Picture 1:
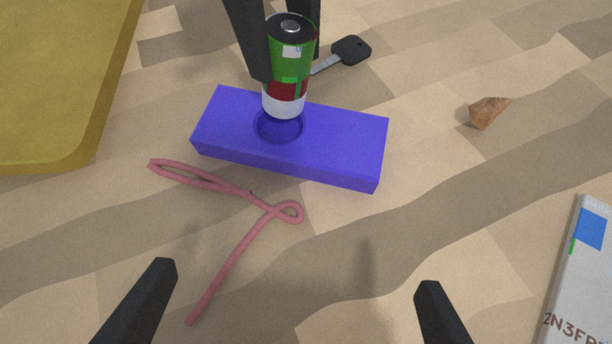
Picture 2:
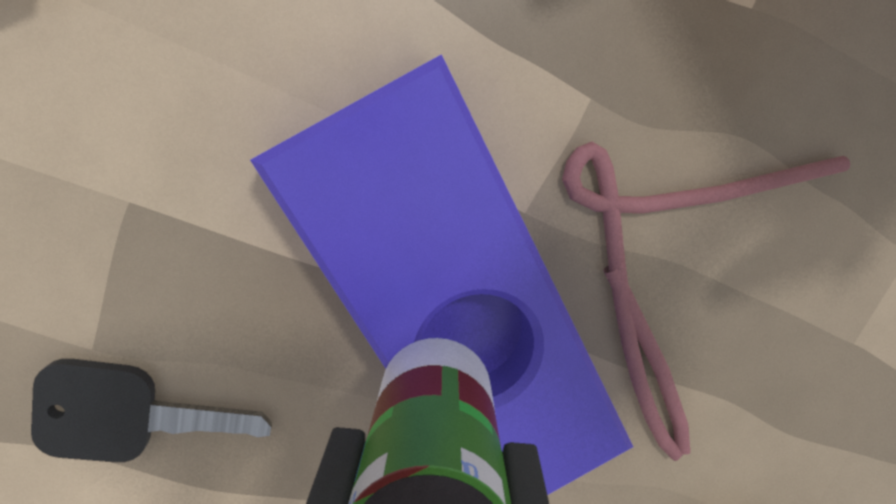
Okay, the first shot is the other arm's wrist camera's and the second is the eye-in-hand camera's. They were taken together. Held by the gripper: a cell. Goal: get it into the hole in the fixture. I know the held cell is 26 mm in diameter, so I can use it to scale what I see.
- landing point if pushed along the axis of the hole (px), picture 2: (434, 384)
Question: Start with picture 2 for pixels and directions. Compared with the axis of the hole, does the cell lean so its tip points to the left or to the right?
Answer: right
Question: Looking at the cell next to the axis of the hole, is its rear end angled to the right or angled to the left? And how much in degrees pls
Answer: 7 degrees left
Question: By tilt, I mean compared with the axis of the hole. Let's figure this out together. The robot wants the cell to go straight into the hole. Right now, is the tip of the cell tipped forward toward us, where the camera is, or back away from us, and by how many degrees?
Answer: Back away from us, 7 degrees.
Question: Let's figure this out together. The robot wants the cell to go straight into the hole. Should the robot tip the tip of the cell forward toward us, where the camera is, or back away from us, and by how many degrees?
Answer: Forward toward us, 7 degrees.
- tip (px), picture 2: (436, 388)
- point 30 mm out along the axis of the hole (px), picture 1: (273, 87)
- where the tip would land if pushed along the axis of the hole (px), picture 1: (283, 105)
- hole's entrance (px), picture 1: (279, 122)
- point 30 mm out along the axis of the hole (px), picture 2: (513, 424)
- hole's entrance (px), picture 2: (479, 352)
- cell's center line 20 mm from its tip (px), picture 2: (433, 434)
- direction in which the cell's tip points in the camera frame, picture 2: [0.00, -0.20, 0.98]
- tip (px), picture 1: (282, 103)
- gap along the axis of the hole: 2.1 mm
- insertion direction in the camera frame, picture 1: [0.01, 0.44, 0.90]
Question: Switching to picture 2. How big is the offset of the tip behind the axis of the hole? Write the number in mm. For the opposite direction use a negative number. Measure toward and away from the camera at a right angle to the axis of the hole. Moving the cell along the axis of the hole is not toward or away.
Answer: +3.9
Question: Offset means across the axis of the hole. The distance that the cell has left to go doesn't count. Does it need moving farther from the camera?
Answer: No.
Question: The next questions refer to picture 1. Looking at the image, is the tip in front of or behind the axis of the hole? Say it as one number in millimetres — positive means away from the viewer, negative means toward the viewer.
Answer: +12.8
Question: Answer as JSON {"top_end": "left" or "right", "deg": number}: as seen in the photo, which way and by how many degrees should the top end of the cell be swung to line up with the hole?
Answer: {"top_end": "left", "deg": 9}
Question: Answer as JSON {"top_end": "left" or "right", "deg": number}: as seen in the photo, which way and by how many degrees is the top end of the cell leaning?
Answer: {"top_end": "right", "deg": 9}
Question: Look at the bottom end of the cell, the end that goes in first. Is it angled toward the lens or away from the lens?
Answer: toward
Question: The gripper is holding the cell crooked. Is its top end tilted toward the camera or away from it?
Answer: away
